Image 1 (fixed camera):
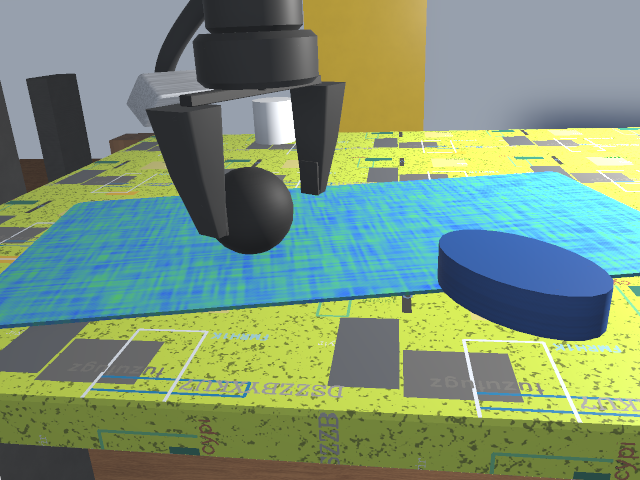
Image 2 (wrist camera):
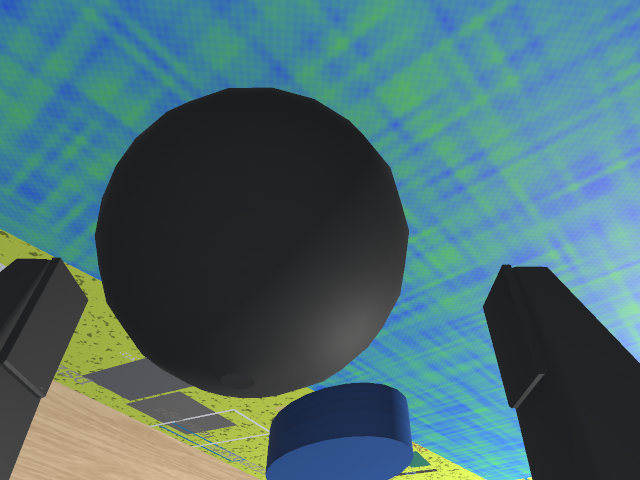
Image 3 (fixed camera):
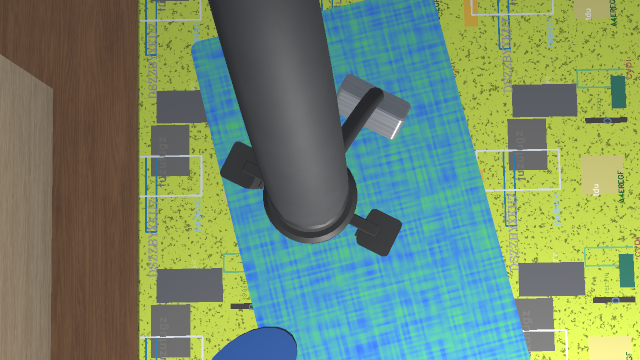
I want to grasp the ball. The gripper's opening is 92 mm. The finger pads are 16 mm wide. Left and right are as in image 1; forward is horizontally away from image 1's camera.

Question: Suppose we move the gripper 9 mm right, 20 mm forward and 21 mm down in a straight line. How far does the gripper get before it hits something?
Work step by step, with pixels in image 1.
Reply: Path of the gripper's tip: (268, 212) to (286, 230)
Height above the table: 29 mm to 8 mm
After 19 mm, a finger hits the ball at (223, 221).
Answer: About 19 mm
